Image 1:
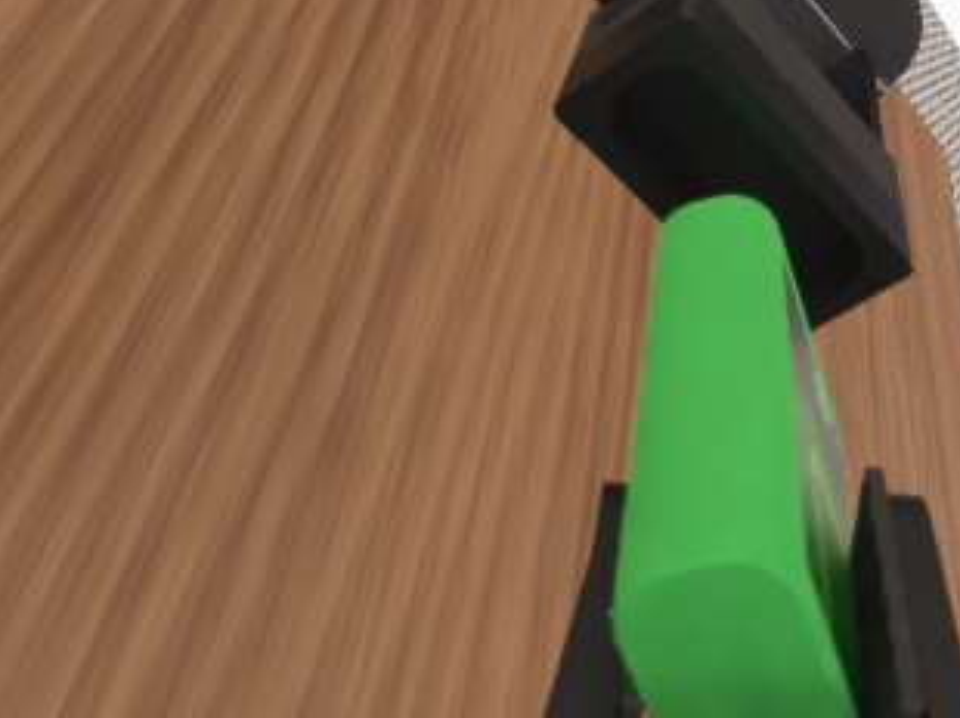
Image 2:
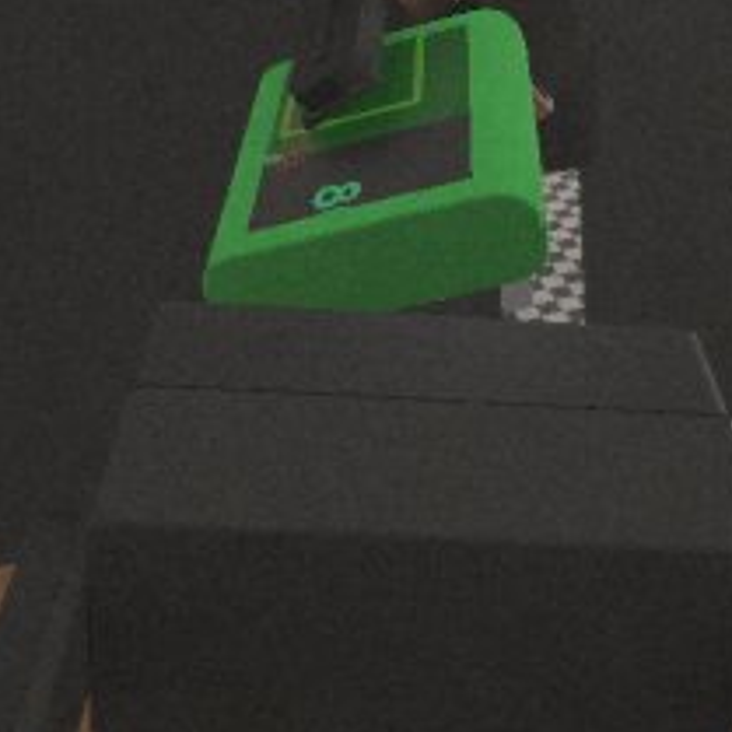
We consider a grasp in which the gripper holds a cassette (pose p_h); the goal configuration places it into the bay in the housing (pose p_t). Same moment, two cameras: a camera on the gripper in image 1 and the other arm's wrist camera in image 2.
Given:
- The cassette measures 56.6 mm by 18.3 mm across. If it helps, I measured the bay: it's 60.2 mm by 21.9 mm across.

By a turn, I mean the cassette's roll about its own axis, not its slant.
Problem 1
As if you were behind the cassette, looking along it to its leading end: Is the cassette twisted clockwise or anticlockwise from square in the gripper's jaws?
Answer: anticlockwise
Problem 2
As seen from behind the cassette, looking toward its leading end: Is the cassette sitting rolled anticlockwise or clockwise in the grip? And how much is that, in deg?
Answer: 21° anticlockwise
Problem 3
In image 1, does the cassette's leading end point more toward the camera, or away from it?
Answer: away
